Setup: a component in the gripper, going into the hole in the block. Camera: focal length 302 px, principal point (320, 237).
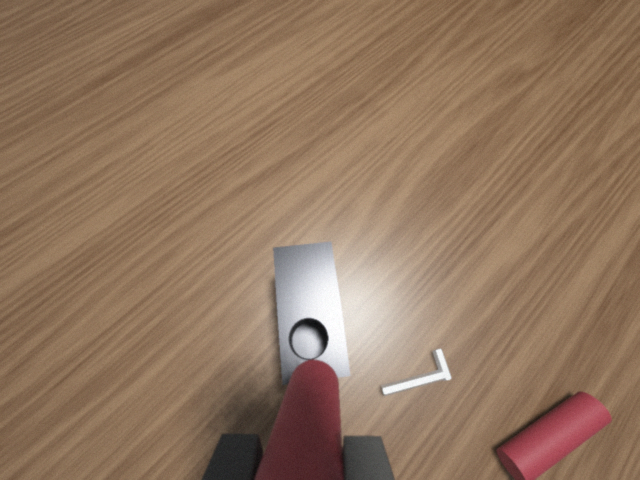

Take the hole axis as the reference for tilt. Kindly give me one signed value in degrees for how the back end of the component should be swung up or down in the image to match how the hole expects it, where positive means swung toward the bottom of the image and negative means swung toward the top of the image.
-17°
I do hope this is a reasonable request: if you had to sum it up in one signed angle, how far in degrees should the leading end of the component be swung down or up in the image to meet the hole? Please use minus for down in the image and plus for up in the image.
-17°
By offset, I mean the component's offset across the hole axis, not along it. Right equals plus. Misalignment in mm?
3.0 mm
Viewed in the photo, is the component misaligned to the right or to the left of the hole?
Right
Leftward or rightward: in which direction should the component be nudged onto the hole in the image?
Leftward
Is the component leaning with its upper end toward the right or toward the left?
Its upper end is leaning toward the left.
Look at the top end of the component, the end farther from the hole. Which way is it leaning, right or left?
Left
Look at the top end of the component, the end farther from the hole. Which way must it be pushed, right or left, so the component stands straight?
Right
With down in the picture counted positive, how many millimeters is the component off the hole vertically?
20.8 mm
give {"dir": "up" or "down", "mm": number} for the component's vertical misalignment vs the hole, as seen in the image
{"dir": "down", "mm": 20.8}
